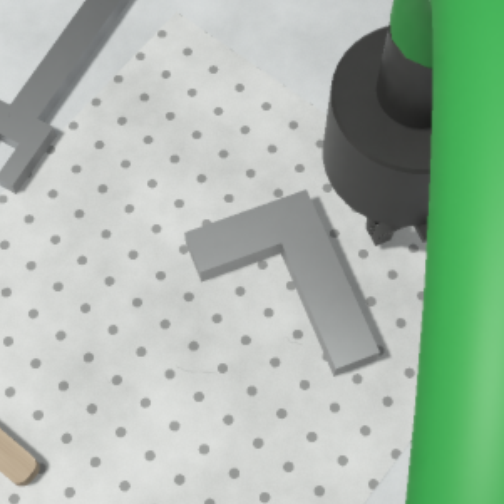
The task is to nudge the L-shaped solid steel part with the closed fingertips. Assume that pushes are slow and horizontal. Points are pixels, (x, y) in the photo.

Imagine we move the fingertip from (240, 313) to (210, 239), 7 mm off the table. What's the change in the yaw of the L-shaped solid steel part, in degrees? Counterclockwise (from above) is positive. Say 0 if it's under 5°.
-22
